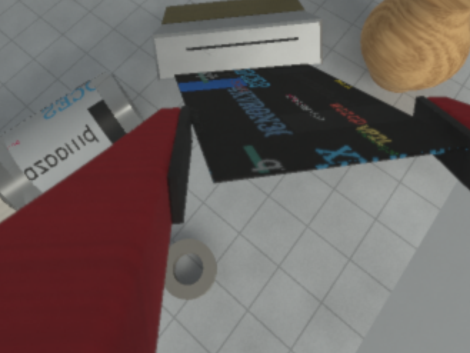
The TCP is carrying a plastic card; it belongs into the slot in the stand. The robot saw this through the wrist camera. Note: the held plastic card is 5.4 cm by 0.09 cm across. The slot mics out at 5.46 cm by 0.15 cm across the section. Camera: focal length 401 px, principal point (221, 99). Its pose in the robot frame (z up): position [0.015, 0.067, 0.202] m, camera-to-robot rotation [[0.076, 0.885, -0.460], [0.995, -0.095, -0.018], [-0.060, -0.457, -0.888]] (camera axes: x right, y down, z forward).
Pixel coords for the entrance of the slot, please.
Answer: (242, 44)
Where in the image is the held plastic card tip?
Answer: (242, 69)
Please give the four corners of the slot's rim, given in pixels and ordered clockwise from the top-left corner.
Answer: (187, 47), (296, 37), (296, 40), (188, 50)
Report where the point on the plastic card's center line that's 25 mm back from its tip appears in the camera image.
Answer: (260, 85)
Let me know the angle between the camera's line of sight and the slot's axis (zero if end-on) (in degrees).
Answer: 10
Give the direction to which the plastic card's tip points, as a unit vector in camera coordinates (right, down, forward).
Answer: [-0.19, -0.28, 0.94]
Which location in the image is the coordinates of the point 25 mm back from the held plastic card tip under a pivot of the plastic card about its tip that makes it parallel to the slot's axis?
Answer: (247, 87)
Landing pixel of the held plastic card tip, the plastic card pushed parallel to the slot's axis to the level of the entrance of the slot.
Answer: (237, 51)
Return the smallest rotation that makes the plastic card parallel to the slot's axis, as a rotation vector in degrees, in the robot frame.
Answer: [7, 0, -7]
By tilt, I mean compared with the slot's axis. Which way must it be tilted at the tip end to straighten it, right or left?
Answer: right
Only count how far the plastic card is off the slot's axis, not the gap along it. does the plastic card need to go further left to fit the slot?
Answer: no
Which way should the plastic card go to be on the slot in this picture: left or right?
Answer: right
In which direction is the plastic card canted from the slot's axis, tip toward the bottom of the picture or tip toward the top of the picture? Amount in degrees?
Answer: 1 deg down
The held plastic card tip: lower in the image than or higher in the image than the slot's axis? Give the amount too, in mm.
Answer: 3.5 mm lower
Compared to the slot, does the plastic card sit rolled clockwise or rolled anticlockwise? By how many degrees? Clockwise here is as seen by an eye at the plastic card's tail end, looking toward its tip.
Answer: 3 deg clockwise
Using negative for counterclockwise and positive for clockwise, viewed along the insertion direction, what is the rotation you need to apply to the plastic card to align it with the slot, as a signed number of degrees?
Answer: -3°
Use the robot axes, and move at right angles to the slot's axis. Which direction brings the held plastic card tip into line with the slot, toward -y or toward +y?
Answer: +y
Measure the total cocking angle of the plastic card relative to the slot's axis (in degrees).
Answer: 11
